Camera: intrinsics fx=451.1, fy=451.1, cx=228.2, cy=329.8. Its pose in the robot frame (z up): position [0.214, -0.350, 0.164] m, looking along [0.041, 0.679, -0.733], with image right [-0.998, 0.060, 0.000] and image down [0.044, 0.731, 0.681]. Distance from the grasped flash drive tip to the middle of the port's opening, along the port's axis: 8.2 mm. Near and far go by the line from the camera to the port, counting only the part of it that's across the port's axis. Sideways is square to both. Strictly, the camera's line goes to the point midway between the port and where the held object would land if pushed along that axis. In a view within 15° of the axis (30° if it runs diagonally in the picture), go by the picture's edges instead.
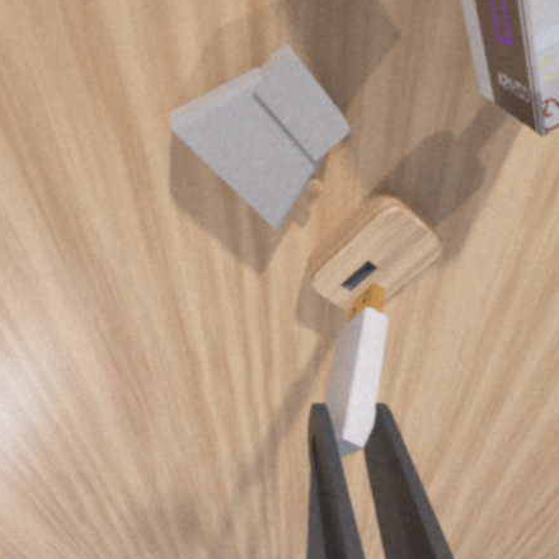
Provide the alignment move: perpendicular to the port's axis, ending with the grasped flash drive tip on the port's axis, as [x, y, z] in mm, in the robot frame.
[1.3, -1.6, 0.0]
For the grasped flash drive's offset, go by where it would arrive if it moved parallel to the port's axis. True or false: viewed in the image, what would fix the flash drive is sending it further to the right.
False
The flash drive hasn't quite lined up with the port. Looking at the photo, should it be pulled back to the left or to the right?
It should be pulled back to the left.
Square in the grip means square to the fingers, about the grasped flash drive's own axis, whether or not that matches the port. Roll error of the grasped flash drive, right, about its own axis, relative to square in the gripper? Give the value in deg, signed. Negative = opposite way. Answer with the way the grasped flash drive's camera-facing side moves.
20
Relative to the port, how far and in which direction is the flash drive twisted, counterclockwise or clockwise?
It's twisted 14° counterclockwise.
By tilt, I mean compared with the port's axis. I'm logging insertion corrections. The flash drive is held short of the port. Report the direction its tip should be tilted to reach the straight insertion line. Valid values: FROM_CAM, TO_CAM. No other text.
FROM_CAM
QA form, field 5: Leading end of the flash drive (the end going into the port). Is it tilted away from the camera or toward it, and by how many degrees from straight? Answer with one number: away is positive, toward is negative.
-2°
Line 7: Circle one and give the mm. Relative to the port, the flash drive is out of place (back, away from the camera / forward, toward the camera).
Back, away from the camera, 1.9 mm
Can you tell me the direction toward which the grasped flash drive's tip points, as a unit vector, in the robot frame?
[-0.31, -0.16, -0.94]
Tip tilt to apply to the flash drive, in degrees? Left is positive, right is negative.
+21°
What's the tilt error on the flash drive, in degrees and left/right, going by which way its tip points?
21° right
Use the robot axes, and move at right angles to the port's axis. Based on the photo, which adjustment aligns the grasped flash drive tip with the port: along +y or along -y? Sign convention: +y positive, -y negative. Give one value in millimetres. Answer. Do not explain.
-1.6
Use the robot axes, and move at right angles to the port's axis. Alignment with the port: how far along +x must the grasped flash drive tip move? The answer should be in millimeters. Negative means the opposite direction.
1.3
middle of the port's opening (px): (359,276)
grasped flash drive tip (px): (367,295)
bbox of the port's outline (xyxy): [340, 260, 378, 292]
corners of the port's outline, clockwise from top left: (340,285), (368,260), (378,267), (350,292)
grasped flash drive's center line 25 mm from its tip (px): (356,358)
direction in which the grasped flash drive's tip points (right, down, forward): [0.30, -0.77, 0.56]
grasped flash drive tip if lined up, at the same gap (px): (364,291)
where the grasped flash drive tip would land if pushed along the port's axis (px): (362,280)
